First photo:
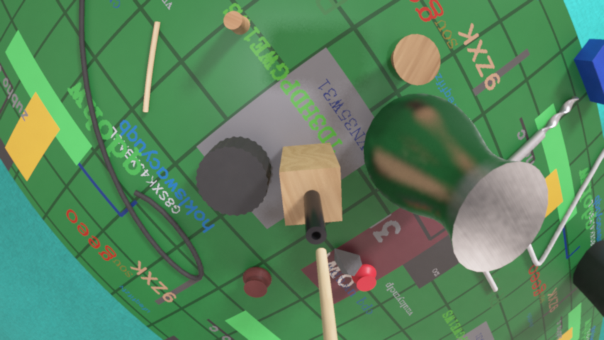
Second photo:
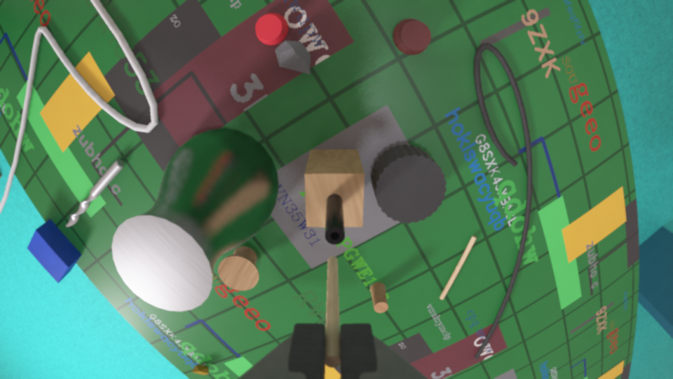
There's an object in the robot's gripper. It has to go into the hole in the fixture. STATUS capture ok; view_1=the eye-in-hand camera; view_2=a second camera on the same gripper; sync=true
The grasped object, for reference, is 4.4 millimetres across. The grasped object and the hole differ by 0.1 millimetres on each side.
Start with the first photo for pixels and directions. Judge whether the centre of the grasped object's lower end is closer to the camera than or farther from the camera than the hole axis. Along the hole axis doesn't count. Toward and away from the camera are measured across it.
closer

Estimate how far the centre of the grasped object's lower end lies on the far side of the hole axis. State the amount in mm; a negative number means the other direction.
-2.8

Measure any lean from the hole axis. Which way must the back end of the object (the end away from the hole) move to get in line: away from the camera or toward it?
Toward it

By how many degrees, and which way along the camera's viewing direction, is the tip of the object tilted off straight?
9° toward the camera

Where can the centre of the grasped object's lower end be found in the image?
(320, 251)

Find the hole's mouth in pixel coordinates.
(316, 235)

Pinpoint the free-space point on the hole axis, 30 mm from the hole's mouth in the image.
(320, 276)

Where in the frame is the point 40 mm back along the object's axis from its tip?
(330, 335)

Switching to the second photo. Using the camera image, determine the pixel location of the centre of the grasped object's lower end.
(332, 260)

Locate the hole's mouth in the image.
(334, 236)

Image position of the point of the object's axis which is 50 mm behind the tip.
(332, 323)

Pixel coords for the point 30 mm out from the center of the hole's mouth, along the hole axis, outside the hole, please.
(335, 271)

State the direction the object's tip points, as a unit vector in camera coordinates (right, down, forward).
[0.00, -0.21, 0.98]

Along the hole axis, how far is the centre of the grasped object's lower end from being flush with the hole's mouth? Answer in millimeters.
17.7 mm

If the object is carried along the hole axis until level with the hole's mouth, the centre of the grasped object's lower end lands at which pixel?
(332, 241)

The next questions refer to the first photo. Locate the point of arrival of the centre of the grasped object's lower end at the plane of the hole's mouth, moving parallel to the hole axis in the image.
(318, 230)

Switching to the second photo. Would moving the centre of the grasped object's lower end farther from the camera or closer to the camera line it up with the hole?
closer
